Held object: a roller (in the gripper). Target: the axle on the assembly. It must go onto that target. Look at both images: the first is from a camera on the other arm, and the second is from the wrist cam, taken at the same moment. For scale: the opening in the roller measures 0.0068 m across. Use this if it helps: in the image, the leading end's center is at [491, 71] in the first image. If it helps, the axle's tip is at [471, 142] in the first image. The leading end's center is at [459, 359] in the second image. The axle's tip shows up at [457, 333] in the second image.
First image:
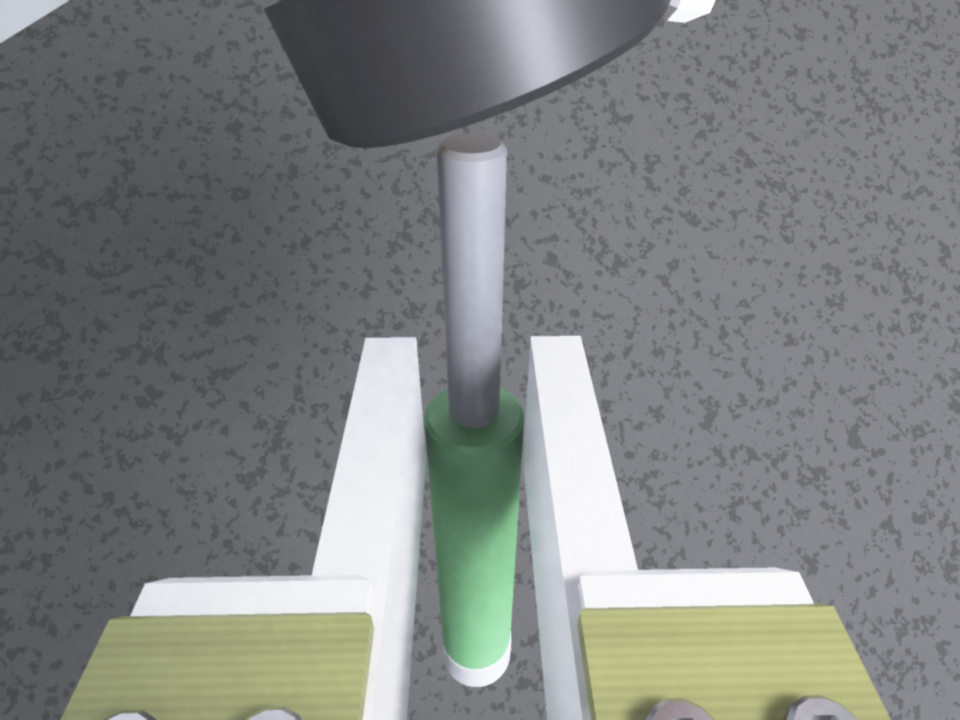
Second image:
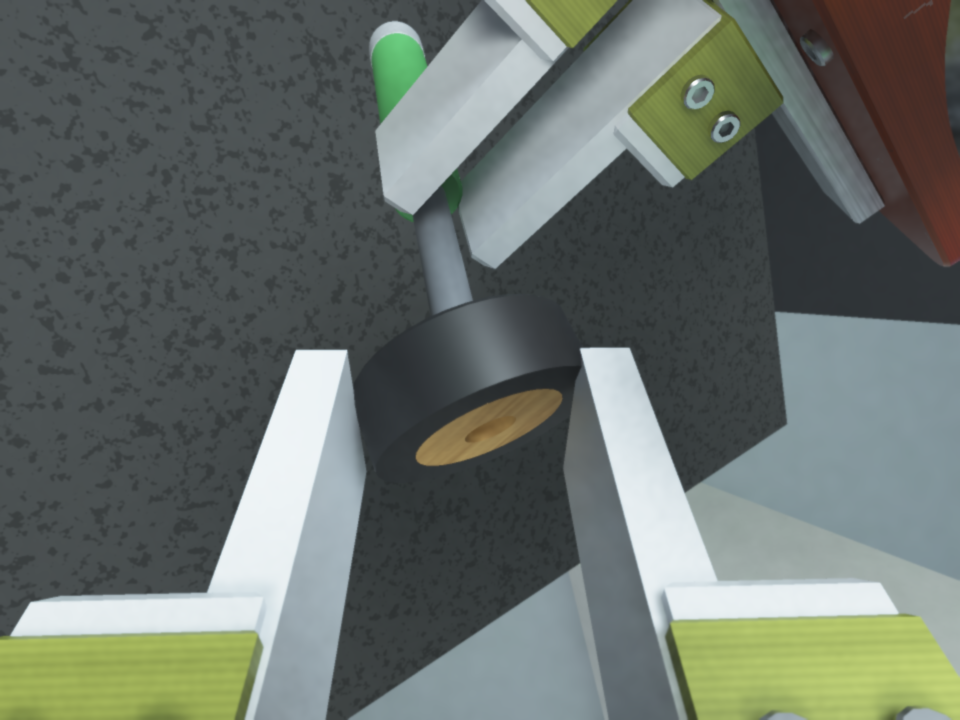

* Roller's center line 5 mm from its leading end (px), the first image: [470, 6]
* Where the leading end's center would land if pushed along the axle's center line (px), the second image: [452, 325]
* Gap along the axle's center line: 6 mm

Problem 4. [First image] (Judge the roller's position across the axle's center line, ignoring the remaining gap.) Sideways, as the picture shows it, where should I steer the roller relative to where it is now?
Further left

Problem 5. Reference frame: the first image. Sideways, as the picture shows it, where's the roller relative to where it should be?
Too far right

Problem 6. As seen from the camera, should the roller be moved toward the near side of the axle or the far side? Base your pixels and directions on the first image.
far

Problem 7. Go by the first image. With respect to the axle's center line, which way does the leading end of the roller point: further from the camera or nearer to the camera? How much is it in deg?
2° nearer
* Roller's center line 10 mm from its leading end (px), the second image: [489, 427]
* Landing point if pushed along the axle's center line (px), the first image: [490, 146]

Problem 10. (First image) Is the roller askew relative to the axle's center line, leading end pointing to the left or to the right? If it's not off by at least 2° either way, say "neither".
Right

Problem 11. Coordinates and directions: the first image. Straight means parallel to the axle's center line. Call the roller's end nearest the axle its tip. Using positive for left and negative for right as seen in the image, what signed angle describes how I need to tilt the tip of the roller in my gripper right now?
20°
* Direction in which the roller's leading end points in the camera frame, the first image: [0.34, 0.76, 0.56]
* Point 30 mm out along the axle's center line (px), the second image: [501, 537]
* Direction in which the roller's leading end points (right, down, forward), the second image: [-0.39, -0.83, 0.39]

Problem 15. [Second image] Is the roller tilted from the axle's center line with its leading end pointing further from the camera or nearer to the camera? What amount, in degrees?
17° nearer

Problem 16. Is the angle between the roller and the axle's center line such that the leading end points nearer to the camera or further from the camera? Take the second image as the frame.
Nearer

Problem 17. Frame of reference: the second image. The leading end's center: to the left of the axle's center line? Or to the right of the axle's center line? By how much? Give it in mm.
0 mm
